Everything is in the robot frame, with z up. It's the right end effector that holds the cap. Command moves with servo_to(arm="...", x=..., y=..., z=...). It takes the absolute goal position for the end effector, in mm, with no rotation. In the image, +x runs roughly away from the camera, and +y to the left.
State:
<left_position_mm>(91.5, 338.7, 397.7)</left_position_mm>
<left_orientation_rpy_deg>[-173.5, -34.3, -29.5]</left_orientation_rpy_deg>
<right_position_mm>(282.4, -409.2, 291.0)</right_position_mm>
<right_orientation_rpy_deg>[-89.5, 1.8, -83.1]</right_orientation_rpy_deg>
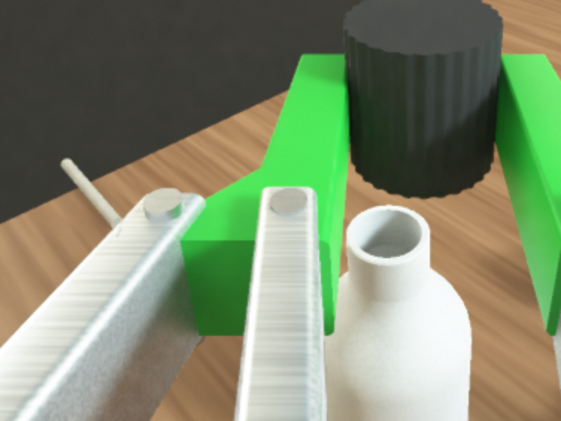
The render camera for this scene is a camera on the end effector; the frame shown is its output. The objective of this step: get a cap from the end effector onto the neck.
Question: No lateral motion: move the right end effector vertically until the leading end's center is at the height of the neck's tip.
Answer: servo_to(arm="right", x=282.4, y=-409.2, z=255.6)
